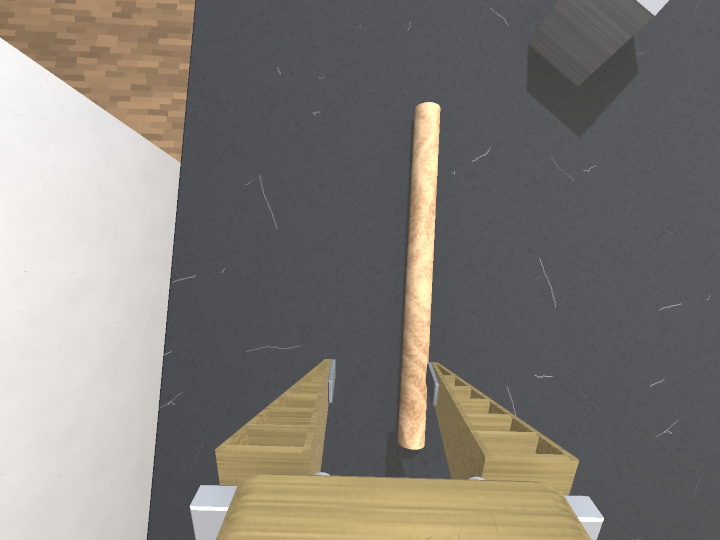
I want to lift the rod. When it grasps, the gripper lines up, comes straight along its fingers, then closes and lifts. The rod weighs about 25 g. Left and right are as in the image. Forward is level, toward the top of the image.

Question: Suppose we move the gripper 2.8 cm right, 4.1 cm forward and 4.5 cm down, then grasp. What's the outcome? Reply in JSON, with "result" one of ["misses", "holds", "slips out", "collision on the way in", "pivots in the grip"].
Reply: {"result": "misses"}

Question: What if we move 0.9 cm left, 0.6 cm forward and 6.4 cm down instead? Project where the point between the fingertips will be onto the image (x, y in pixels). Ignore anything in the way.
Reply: (359, 333)

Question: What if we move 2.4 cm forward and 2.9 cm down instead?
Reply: (376, 308)
